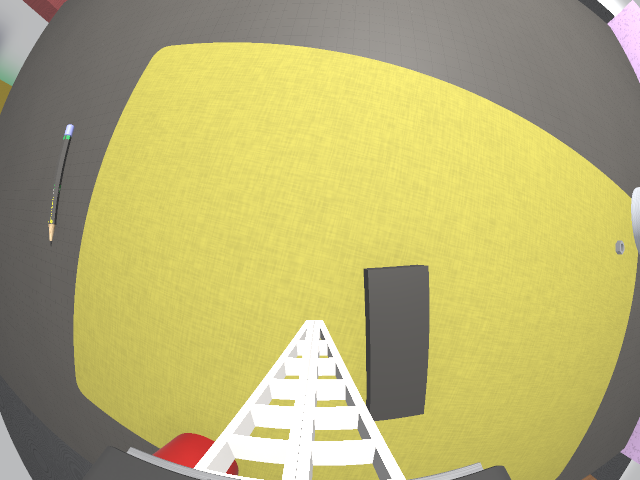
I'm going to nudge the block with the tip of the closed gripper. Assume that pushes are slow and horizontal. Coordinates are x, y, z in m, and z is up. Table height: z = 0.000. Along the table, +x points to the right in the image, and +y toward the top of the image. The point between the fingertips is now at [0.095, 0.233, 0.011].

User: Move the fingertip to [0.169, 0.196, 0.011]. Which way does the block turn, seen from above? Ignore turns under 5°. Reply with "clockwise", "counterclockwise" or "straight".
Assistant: counterclockwise
